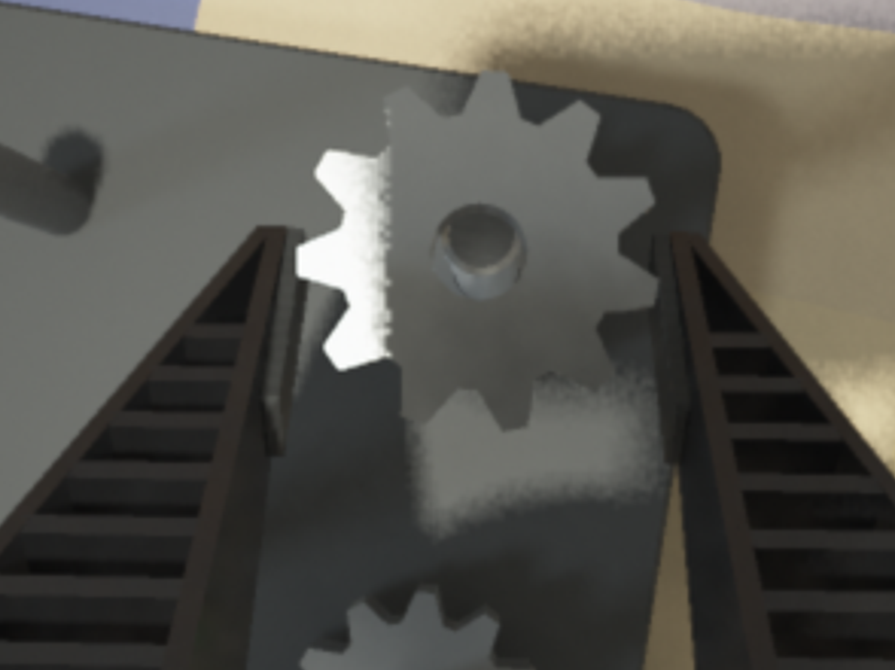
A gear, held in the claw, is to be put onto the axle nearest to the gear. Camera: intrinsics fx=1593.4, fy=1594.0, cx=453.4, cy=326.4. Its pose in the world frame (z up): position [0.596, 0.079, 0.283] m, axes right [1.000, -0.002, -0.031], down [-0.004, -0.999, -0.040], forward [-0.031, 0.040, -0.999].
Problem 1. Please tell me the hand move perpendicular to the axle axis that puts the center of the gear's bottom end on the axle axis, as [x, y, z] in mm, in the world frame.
[0.1, 3.4, 0.0]
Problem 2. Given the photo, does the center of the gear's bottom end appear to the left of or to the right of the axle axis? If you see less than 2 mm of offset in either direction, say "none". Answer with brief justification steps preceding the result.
Leading end at (479, 258), axle at (481, 234)
Gap along the axis ≈ 9.4 mm
Pushed straight on, it lands at (480, 265)
Its miss has a component of 0.8 px left
Scale that way ≈ 9.27 px/mm
Offset = 0.8 / 9.27 = 0.1 mm
Answer: none
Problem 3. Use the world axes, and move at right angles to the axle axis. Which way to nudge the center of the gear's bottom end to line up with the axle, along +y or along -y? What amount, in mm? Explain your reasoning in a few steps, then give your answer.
Move right ≈ 0.1 mm, along [1.00, 0.00, 0.00]
Move toward the bottom of the picture ≈ -3.4 mm, along [0.00, -1.00, 0.00]
y: 0.1 × 0.0 + -3.4 × -1.0 = 3.4 mm
Answer: 3.4 mm +y
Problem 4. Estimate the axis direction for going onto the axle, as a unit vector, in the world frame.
[0.00, 0.00, -1.00]
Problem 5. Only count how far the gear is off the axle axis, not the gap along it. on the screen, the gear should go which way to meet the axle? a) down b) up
b
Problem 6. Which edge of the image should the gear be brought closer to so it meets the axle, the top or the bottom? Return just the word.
top
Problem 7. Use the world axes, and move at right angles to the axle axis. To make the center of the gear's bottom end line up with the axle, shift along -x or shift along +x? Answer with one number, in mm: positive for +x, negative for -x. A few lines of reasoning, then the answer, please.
Move right ≈ 0.1 mm, along [1.00, 0.00, 0.00]
Move toward the bottom of the picture ≈ -3.4 mm, along [0.00, -1.00, 0.00]
x: 0.1 × 1.0 + -3.4 × 0.0 = 0.1 mm
Answer: +0.1
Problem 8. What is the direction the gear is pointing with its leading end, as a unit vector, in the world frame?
[-0.02, 0.01, -1.00]
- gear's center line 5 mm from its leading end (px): (479, 254)
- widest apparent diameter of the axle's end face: 66 px
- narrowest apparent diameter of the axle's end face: 65 px
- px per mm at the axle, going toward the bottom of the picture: 9.2
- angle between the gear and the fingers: 43°
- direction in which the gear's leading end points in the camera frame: [0.01, 0.03, 1.00]
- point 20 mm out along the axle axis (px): (478, 214)
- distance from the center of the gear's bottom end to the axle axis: 3.4 mm
